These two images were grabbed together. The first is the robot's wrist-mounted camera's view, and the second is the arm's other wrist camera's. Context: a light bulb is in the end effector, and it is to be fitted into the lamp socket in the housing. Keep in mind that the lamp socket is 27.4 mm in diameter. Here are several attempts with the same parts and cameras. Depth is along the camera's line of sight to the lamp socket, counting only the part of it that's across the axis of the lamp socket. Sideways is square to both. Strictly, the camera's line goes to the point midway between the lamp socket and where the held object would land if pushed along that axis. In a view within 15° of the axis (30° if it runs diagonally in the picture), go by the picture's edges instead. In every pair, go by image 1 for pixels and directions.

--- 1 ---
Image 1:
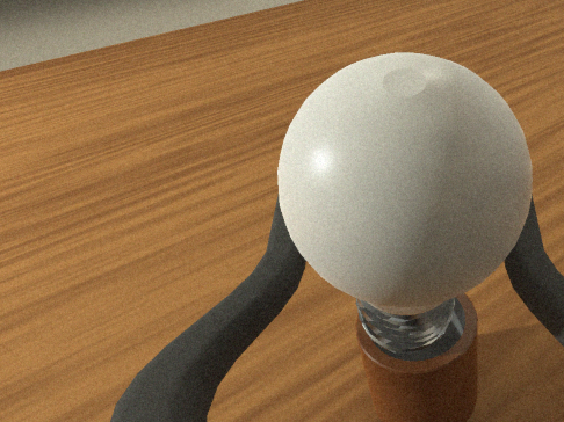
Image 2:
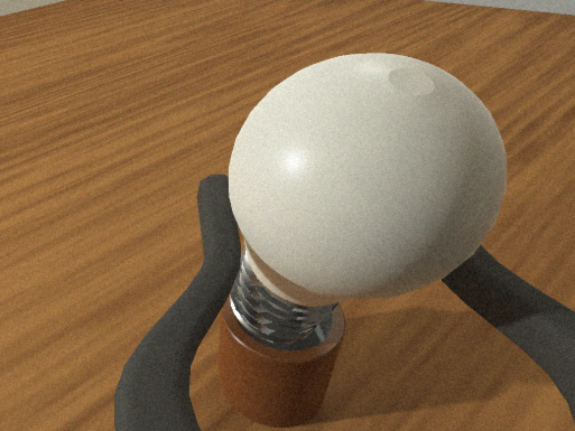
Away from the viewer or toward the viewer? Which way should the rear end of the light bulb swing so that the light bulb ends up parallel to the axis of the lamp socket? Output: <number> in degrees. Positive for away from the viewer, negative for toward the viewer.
17.7

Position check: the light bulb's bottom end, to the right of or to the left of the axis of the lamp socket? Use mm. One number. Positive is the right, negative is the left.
-3

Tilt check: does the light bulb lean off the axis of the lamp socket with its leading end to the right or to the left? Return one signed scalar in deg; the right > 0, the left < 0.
-3.5

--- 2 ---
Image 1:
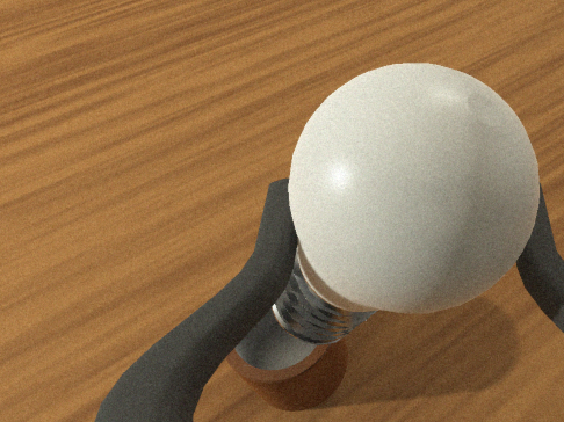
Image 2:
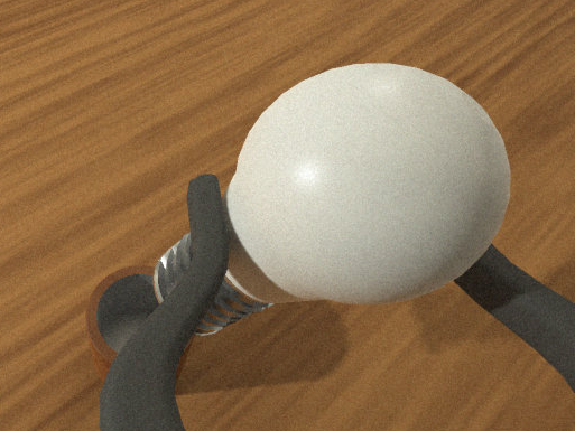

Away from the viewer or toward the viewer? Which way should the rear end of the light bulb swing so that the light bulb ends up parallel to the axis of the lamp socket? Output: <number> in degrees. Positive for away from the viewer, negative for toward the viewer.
15.6

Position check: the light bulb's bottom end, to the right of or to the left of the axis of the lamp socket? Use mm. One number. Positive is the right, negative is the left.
12

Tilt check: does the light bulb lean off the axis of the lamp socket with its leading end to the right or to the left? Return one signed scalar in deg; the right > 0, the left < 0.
-23.2
